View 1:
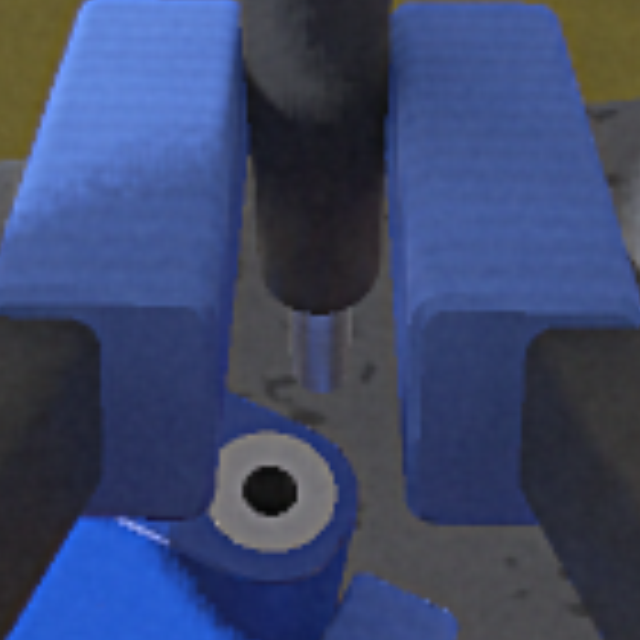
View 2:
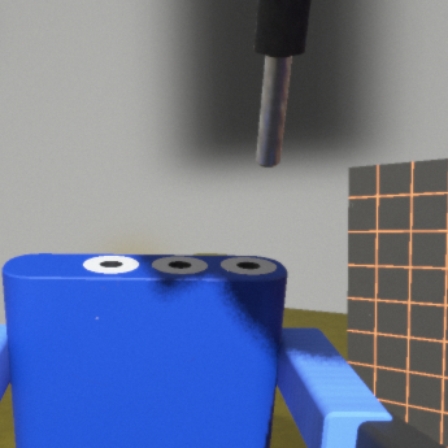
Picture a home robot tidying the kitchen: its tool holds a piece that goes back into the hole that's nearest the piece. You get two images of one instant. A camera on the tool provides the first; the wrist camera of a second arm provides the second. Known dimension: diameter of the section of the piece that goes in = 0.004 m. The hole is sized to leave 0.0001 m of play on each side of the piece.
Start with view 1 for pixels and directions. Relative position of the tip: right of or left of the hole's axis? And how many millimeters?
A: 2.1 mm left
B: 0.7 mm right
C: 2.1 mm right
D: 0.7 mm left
C
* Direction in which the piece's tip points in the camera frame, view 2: [0.01, 0.83, 0.55]
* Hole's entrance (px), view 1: [269, 491]
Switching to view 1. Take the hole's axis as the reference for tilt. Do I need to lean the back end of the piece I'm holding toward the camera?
No.
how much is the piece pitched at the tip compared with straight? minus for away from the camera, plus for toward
-11°
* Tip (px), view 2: [267, 164]
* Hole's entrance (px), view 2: [248, 265]
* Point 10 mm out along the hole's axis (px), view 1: [281, 421]
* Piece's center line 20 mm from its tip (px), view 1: [319, 243]
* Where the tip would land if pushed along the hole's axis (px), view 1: [298, 496]
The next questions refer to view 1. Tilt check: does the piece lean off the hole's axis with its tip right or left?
Right
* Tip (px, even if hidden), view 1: [321, 369]
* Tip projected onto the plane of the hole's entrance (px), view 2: [259, 264]
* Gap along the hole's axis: 17.6 mm
